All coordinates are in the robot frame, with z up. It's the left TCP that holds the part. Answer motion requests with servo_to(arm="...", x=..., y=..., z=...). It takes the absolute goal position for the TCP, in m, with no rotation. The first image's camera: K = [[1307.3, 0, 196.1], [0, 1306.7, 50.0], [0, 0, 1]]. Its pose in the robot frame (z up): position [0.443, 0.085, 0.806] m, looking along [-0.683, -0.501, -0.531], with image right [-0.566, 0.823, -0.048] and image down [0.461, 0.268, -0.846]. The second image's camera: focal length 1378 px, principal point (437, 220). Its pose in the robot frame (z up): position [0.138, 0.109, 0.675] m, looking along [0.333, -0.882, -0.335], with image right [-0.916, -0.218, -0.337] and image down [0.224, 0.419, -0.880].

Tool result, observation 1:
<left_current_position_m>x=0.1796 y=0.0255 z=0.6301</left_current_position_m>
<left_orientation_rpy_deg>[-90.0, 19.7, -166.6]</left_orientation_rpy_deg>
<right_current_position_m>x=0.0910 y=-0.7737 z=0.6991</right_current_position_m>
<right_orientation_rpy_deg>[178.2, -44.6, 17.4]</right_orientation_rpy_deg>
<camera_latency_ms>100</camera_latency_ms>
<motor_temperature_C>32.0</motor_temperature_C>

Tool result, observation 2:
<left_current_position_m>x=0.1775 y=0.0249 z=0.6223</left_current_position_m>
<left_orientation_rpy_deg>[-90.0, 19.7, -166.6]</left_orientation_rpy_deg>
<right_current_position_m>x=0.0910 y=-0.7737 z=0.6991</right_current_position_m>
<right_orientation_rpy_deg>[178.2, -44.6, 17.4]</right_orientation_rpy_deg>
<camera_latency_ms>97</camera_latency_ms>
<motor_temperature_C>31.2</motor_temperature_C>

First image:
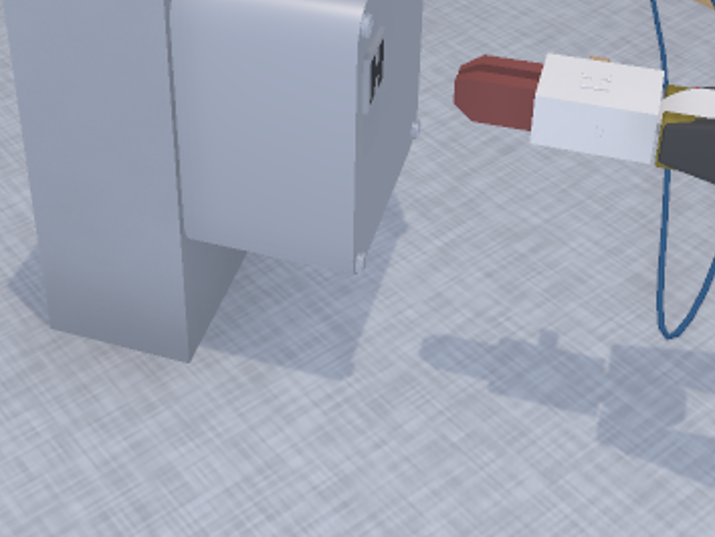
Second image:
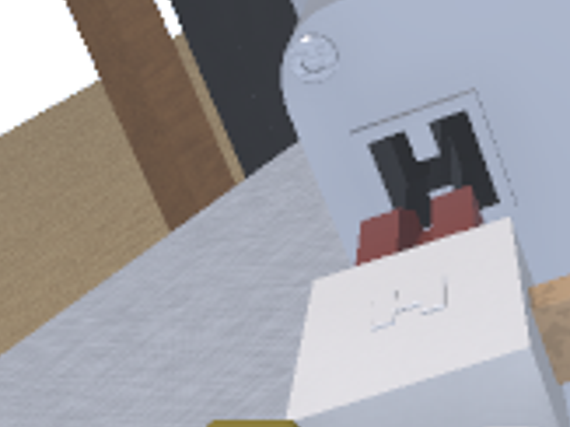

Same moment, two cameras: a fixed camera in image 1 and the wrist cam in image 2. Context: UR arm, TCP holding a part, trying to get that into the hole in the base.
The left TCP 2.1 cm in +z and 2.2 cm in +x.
servo_to(arm="left", x=0.1995, y=0.0249, z=0.6433)
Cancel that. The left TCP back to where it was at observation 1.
servo_to(arm="left", x=0.1796, y=0.0255, z=0.6301)
